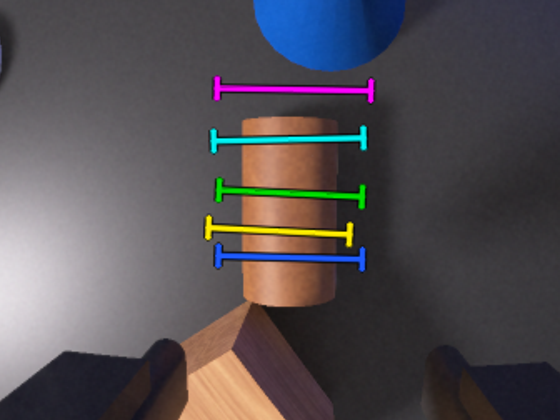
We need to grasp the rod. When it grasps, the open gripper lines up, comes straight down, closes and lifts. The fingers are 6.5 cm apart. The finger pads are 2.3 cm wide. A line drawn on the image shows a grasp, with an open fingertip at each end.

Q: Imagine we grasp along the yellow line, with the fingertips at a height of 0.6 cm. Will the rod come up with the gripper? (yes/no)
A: yes
